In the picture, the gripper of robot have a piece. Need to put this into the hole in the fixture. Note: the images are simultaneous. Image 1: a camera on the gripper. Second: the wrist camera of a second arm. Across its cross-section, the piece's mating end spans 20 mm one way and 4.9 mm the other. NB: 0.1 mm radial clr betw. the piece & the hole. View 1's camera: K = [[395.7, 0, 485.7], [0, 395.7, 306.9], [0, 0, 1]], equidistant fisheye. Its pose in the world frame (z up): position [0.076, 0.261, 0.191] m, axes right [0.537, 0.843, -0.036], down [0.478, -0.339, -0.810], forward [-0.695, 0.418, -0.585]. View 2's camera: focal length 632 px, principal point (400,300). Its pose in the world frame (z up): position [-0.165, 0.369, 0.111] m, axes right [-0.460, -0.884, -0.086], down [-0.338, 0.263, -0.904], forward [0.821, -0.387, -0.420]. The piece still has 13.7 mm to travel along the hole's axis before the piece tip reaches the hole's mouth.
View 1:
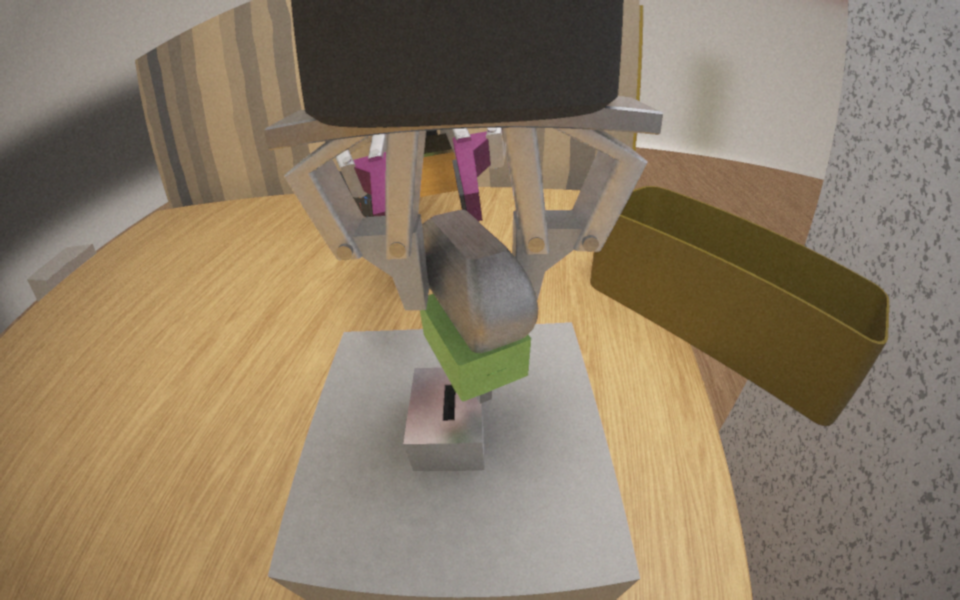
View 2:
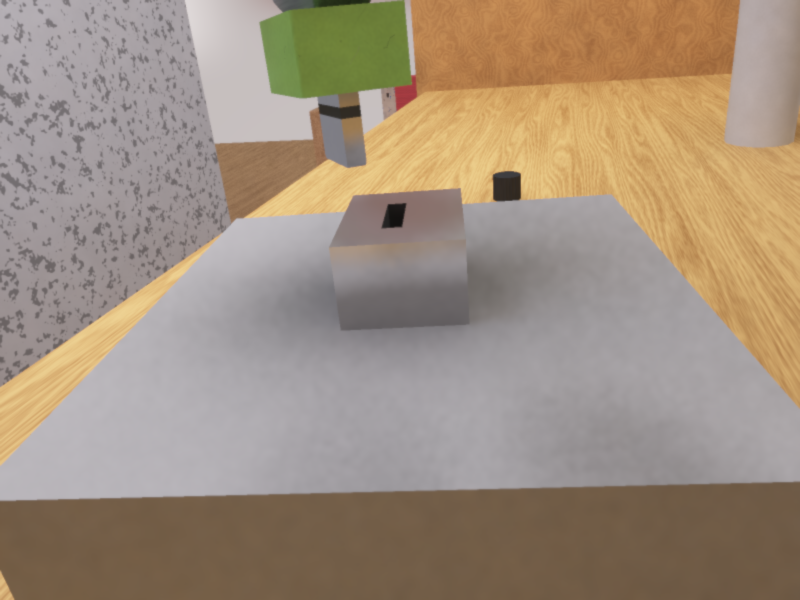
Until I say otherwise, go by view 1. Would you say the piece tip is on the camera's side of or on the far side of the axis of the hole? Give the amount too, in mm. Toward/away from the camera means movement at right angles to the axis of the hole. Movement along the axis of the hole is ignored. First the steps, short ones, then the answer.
View 1: leading end at (474,384), hole at (449,401)
View 2: leading end at (345,161), hole at (394,215)
Let g be the gap along the axis, d the offset away from view 1's camera, and s the offset to the right in view 1
s ≈ 11.0 mm
In view 1 it looks 5.2 mm out along the axis: 0.66 g + 0.75 d - 0.04 s = 5.2
In view 2 it looks 14.3 mm out along the axis: 0.96 g - 0.29 d = 14.3
Solving: g = 13.6 mm, d = -4.4 mm
Answer: 4.4 mm to the camera's side
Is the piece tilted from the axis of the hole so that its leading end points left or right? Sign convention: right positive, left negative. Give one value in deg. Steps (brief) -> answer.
Leading end at (474,384)
50 mm back along its center line: (468,277)
If it were straight, that would be at (466,273)
The difference has a component of 1.8 px right
At about 3.23 px/mm, that's 1.8 / 3.23 = 0.6 mm
Its back end leans asin(0.6 / 50) = 1° that way, so its leading end points left
Answer: -1
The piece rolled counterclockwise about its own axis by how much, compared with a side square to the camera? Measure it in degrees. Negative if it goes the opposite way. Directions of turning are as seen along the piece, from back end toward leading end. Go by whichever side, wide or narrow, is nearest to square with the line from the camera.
23
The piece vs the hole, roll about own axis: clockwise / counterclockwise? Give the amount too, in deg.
25° counterclockwise
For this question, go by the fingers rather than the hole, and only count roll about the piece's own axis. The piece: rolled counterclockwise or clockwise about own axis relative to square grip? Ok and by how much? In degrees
25° counterclockwise
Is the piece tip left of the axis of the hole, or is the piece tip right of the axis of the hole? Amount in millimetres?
11.0 mm right
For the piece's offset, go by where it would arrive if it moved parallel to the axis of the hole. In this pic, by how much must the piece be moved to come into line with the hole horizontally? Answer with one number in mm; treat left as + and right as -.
+11.0 mm
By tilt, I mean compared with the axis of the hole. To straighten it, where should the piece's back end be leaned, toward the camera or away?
It should be leaned away from the camera.
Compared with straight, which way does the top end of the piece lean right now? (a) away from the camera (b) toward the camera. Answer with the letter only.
b
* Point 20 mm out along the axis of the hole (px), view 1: (444,368)
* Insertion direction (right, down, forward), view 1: [0.04, 0.81, 0.59]
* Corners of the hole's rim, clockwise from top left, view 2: (387,204), (406,202), (402,227), (381,228)
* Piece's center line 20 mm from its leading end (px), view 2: (334,77)
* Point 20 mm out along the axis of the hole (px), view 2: (387,134)
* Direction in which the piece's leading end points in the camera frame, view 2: [0.10, 0.92, 0.38]
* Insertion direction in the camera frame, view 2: [0.09, 0.90, 0.42]
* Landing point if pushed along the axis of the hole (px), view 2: (351,214)
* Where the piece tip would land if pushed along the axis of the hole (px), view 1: (476,406)
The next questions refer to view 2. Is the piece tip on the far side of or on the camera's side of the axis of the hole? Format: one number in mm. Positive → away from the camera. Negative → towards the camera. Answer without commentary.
4.8
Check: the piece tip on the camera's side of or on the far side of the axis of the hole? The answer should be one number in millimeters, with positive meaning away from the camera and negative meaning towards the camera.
4.8
